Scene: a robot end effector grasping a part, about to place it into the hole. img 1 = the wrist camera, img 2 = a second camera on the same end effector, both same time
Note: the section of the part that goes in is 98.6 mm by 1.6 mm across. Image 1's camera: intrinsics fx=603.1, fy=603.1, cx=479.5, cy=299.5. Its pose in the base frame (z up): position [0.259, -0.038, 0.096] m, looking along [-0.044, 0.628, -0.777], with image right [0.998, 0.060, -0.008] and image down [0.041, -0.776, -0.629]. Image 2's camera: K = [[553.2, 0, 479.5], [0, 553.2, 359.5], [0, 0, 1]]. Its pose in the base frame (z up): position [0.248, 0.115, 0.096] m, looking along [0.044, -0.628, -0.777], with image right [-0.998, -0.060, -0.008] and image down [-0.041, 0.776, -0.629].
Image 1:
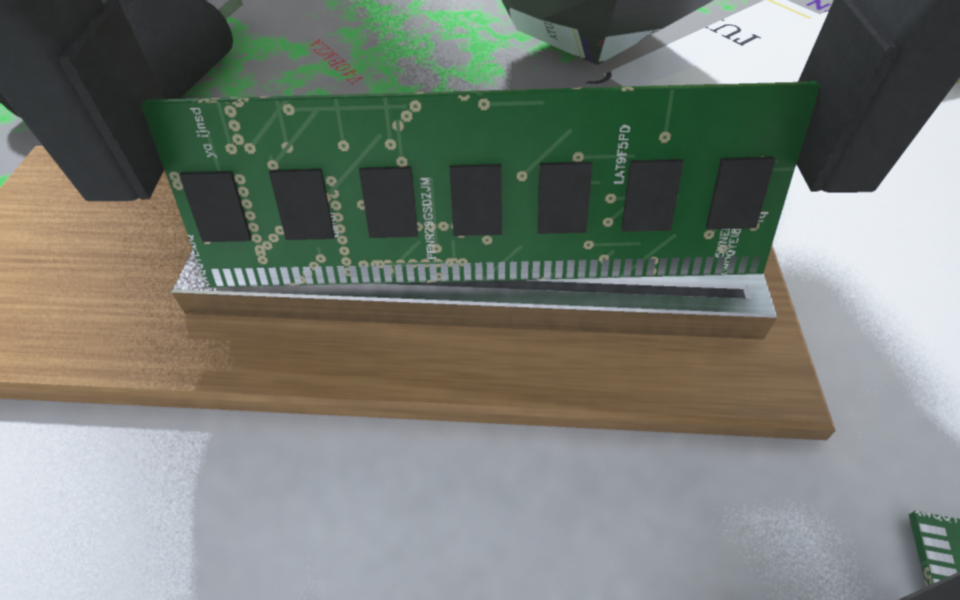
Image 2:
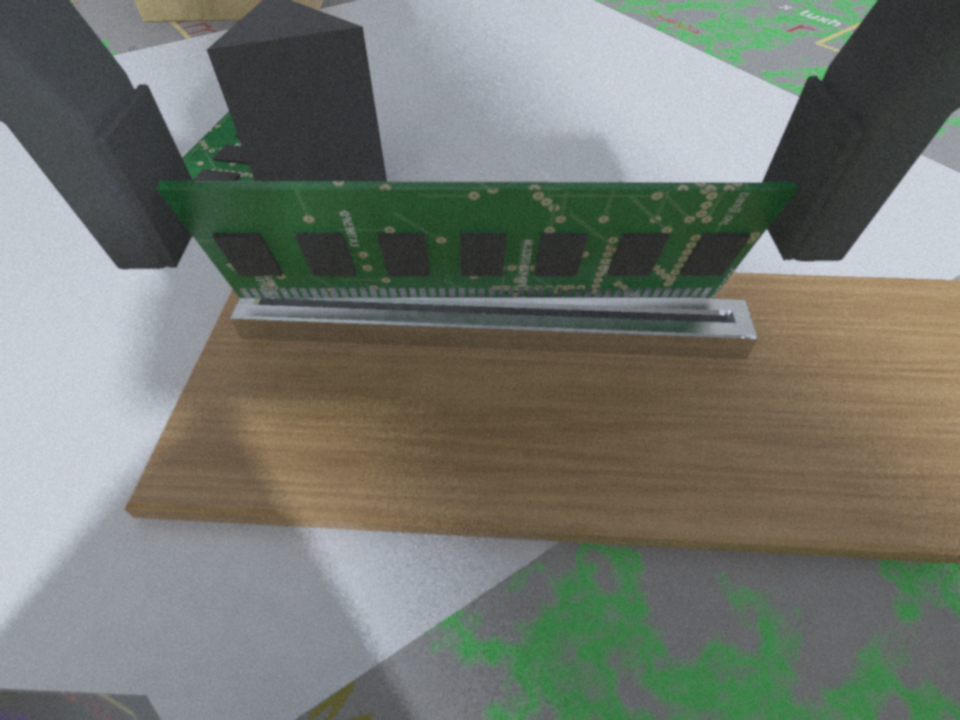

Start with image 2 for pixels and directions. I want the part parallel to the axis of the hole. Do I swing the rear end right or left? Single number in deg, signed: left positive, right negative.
1
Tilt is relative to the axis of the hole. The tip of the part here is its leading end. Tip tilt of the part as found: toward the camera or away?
As found, the tip is tilted 15° away from the camera.
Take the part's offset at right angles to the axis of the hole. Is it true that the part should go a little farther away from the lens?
No
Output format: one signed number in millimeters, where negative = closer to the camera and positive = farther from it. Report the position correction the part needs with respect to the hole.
-1.6
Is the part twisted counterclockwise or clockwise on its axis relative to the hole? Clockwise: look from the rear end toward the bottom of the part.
counterclockwise
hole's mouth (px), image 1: (469, 280)
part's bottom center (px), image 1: (483, 279)
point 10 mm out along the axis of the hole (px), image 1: (468, 241)
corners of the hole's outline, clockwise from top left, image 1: (216, 265), (733, 285), (735, 295), (212, 274)
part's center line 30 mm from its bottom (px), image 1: (478, 112)
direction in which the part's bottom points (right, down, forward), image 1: [0.03, 0.81, 0.59]
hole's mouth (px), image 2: (490, 307)
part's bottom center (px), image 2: (478, 295)
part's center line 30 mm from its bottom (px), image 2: (479, 197)
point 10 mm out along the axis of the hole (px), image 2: (490, 271)
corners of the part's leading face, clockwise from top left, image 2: (253, 292), (700, 291), (701, 298), (252, 298)
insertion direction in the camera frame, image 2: [0.01, 0.63, 0.78]
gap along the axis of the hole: 2.1 mm
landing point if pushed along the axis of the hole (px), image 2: (478, 302)
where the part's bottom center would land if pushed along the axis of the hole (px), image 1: (483, 286)
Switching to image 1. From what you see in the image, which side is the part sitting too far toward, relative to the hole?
The right
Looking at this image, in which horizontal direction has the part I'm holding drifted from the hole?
To the right.
